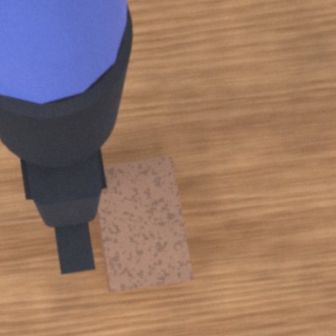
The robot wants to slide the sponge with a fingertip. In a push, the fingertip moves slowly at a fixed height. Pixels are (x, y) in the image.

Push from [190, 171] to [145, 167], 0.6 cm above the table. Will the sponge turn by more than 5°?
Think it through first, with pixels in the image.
In the image, it goes mostly left.
The center of mass is at [139, 226].
The push's line passes above the center of mass.
Pushing left, above the center of mass, turns it counterclockwise.
Answer: Yes.
